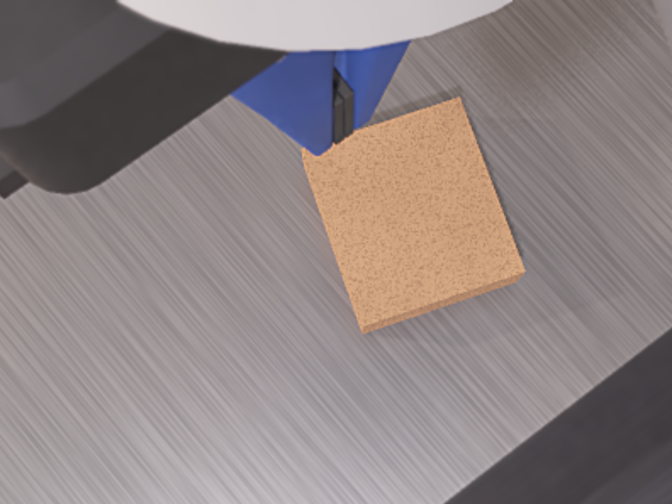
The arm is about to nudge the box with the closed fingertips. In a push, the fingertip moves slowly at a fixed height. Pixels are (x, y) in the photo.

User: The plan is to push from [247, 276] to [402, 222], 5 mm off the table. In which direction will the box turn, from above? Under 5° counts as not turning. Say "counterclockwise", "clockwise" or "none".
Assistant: none
